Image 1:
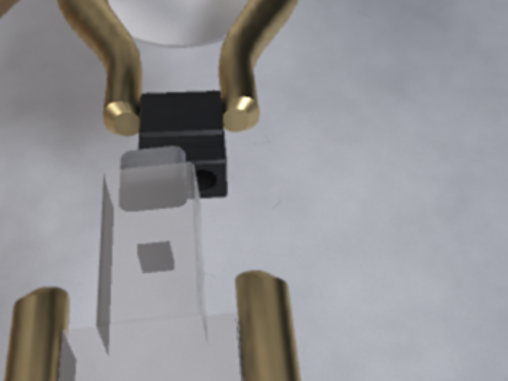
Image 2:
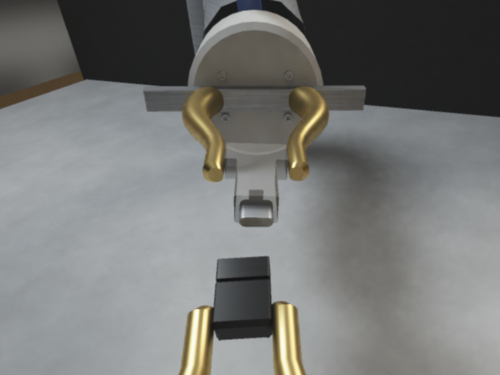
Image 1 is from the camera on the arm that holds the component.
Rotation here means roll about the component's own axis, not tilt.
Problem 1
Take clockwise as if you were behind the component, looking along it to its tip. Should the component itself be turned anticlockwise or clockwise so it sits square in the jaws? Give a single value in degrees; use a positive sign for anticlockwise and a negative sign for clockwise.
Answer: -2

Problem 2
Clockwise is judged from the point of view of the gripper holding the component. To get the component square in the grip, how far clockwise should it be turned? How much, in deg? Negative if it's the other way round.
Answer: 2
